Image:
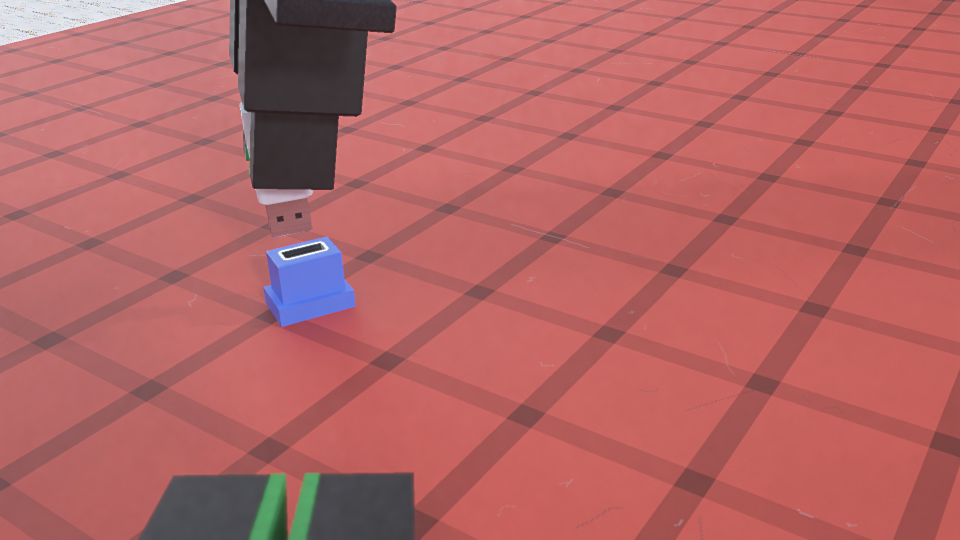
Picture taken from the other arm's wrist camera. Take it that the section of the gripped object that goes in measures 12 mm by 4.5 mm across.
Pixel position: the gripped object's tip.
(291, 230)
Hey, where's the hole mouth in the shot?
(303, 250)
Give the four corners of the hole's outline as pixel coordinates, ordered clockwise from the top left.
(280, 252), (320, 242), (326, 249), (285, 259)
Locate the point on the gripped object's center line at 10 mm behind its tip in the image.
(286, 200)
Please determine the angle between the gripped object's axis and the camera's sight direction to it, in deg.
62°
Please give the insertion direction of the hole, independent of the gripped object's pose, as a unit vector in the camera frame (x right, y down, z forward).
[0.02, 0.88, 0.48]
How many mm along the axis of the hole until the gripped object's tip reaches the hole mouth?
7 mm
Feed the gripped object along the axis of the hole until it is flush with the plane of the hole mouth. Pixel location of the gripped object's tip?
(294, 252)
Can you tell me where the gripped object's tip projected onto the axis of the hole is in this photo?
(300, 228)
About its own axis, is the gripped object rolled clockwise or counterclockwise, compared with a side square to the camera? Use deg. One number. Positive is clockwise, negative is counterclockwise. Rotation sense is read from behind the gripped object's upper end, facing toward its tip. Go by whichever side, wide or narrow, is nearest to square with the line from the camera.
-3
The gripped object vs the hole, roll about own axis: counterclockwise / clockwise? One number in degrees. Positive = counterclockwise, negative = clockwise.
-11
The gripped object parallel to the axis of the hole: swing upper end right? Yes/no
Yes
